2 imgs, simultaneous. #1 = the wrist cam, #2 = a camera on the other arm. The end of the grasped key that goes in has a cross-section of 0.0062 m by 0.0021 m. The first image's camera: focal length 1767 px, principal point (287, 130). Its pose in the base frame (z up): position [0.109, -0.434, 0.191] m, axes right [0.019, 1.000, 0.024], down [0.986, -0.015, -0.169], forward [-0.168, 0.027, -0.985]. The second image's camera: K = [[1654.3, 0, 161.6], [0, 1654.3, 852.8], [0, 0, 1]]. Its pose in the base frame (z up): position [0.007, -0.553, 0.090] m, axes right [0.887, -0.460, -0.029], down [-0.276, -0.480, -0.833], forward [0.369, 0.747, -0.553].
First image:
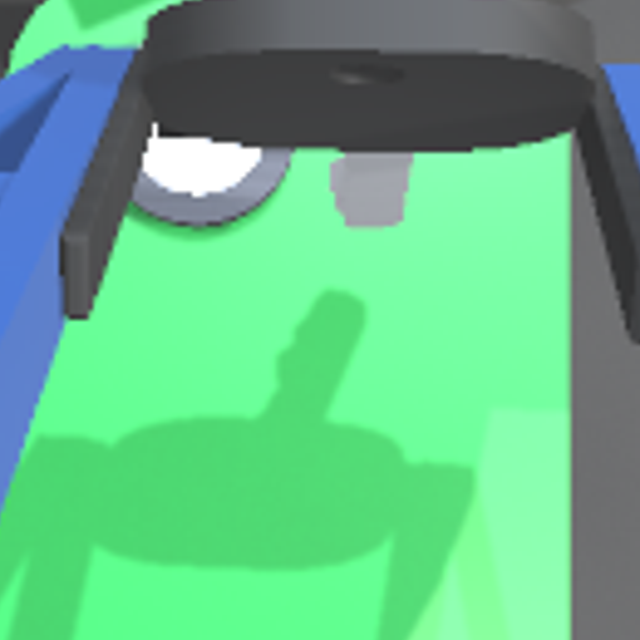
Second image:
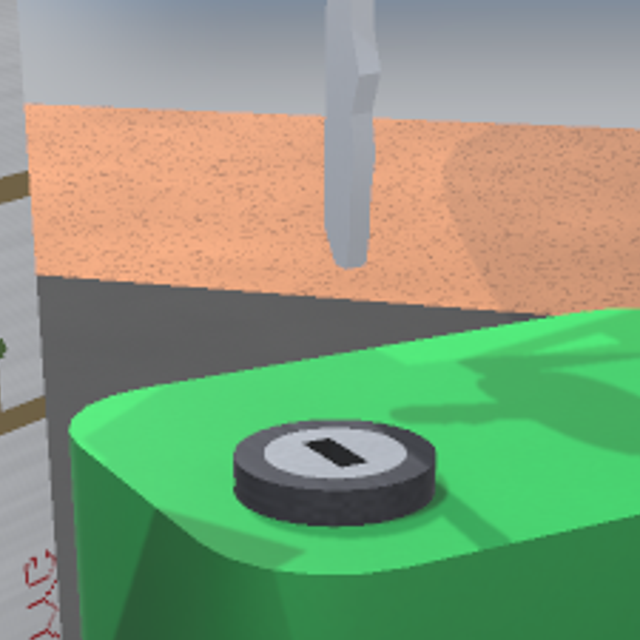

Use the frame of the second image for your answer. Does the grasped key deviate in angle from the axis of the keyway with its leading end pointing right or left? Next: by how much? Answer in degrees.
Right, 0.6°

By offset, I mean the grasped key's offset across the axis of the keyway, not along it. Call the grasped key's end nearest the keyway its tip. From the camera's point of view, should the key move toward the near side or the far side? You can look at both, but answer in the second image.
Toward the near side.

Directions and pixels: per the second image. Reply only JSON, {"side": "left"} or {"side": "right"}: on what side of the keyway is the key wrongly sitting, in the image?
{"side": "right"}

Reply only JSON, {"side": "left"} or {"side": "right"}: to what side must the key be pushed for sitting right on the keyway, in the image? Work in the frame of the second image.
{"side": "left"}

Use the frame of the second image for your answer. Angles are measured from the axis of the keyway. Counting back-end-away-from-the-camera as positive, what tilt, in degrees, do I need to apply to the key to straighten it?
4.4 degrees

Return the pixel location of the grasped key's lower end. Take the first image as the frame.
(362, 216)

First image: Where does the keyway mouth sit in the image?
(197, 124)

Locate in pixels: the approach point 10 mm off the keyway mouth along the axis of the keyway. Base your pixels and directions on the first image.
(194, 103)

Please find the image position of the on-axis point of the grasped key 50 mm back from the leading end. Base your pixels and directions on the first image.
(368, 55)

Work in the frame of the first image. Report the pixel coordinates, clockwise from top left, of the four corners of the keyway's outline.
(158, 107), (238, 109), (236, 141), (157, 139)

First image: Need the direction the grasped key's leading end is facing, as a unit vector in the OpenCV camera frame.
[0.03, 0.22, 0.98]

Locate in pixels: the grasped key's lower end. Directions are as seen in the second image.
(350, 264)

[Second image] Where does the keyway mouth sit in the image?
(334, 452)

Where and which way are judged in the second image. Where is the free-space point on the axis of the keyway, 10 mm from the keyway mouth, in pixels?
(338, 335)

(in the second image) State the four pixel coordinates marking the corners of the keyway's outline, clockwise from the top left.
(301, 443), (329, 437), (369, 462), (340, 468)

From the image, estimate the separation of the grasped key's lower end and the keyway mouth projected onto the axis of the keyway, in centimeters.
1.15 cm

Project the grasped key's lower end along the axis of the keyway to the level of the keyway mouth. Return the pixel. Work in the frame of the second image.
(346, 391)

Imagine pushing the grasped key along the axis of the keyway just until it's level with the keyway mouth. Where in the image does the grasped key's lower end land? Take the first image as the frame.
(353, 232)

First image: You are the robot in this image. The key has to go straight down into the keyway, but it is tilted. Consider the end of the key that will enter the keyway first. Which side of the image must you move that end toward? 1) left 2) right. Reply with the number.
1

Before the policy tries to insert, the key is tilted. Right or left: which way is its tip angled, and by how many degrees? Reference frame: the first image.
Right, 3.4 degrees
